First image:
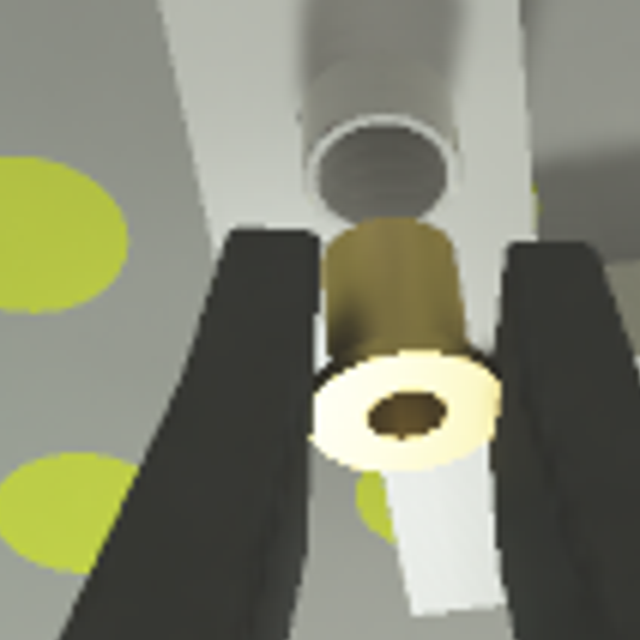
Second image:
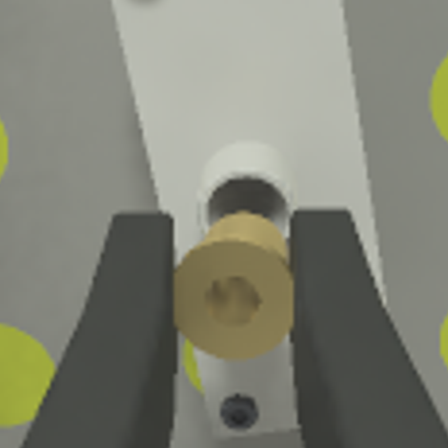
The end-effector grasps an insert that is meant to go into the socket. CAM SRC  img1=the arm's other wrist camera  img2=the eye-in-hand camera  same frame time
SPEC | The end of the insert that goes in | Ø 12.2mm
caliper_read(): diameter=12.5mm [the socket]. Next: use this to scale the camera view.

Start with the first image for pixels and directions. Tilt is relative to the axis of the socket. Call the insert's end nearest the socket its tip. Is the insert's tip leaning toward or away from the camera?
It's leaning toward the camera.
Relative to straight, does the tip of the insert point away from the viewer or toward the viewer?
toward
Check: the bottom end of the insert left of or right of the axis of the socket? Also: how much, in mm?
0.0 mm
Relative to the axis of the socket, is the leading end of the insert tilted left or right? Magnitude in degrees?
3° left
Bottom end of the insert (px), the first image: [388, 263]
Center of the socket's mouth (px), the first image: [381, 177]
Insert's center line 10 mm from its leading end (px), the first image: [399, 352]
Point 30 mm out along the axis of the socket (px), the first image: [396, 405]
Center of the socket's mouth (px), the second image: [247, 214]
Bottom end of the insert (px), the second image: [244, 254]
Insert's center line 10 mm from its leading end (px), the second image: [237, 281]
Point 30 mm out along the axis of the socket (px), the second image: [241, 323]
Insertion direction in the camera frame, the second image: [0.02, -0.44, 0.90]
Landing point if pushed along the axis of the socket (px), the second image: [246, 213]
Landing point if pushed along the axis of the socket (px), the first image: [382, 177]
